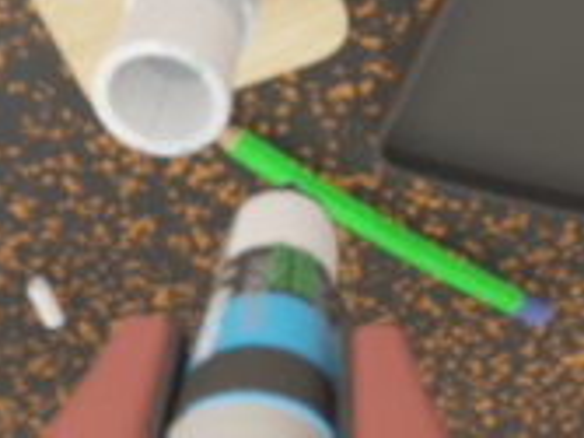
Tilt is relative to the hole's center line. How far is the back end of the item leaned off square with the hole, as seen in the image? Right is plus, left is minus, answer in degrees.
-3°
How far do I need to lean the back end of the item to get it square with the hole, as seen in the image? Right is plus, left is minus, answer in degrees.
3°
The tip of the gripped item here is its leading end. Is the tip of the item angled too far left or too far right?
Too far right
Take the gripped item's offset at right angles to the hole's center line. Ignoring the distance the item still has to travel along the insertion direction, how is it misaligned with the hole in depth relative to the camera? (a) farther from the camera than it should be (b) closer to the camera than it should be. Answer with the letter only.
a
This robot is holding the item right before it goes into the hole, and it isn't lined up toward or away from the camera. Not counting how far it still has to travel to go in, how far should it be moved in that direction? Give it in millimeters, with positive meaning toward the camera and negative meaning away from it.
+3.2 mm
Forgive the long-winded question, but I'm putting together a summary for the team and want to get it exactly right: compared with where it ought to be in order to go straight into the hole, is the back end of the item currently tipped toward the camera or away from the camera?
Toward
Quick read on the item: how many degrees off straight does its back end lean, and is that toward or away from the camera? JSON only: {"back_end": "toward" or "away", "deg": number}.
{"back_end": "toward", "deg": 18}
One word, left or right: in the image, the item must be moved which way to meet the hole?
left
